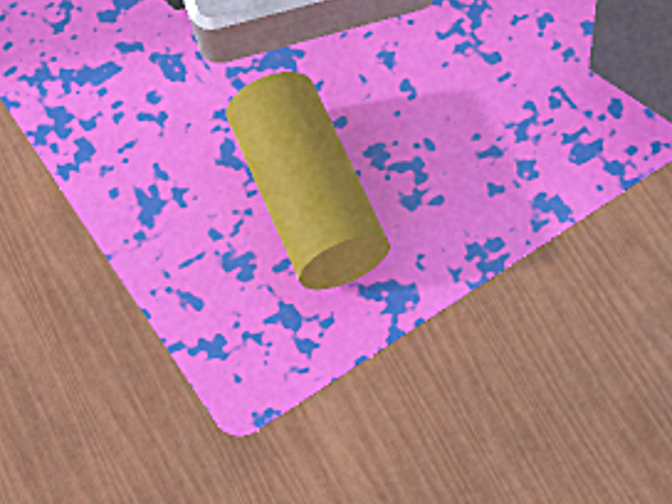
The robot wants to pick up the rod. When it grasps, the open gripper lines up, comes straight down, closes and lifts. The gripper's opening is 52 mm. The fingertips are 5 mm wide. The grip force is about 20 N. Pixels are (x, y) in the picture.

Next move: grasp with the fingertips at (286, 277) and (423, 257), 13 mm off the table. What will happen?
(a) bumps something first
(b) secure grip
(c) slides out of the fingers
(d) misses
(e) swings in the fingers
c
